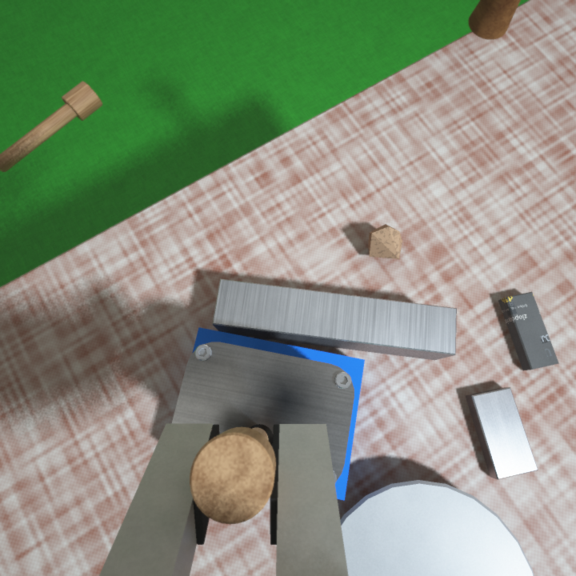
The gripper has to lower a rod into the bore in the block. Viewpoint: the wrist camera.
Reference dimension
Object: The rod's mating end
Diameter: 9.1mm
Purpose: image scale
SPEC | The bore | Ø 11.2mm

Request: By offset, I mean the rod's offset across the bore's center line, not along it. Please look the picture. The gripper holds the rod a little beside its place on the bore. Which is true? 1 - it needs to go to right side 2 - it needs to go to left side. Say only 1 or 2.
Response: 1
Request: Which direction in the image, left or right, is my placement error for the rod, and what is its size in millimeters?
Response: Left, 0.9 mm
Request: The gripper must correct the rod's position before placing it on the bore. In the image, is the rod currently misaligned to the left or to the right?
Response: To the left
